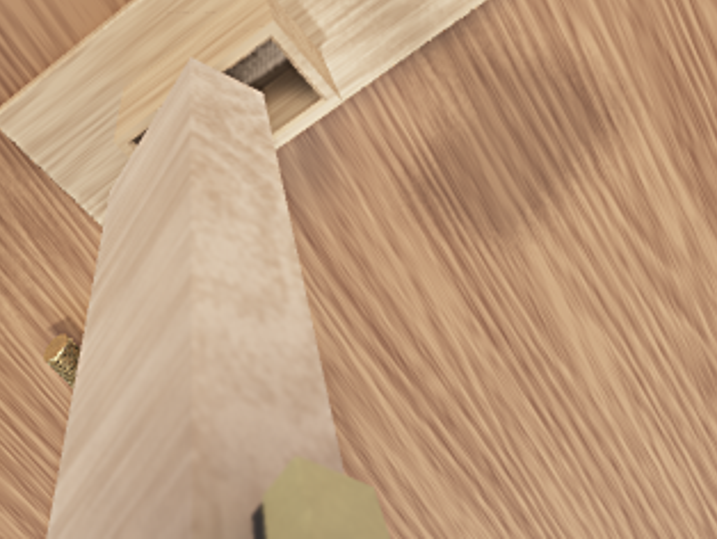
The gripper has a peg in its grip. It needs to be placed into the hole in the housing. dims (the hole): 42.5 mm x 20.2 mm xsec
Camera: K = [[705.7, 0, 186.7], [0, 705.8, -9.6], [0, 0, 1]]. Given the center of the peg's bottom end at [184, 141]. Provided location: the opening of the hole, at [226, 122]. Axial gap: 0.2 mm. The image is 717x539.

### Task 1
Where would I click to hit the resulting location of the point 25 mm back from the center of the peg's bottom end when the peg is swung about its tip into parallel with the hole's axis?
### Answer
[183, 204]
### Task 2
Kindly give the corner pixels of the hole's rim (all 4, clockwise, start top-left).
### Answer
[132, 144], [270, 40], [322, 100], [186, 198]
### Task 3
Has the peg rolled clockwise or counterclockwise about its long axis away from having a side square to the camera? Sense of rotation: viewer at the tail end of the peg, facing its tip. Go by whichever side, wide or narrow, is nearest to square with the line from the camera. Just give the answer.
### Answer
Clockwise
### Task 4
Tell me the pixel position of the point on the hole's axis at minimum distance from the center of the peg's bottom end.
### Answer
[226, 122]
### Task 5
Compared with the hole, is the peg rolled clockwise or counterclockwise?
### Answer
Counterclockwise
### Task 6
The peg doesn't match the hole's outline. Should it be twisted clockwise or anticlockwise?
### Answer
clockwise
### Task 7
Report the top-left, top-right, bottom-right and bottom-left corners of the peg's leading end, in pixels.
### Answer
[192, 61], [255, 93], [176, 215], [116, 187]
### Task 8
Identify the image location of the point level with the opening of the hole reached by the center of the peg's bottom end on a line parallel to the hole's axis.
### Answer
[184, 141]
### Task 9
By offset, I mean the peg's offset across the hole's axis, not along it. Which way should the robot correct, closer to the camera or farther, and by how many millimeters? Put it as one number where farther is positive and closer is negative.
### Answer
-4.6 mm
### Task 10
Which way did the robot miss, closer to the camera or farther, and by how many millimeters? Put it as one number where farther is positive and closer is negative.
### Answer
+4.6 mm
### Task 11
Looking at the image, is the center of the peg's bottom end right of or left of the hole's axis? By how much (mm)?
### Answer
10.4 mm left
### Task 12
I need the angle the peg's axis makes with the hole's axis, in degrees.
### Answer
0
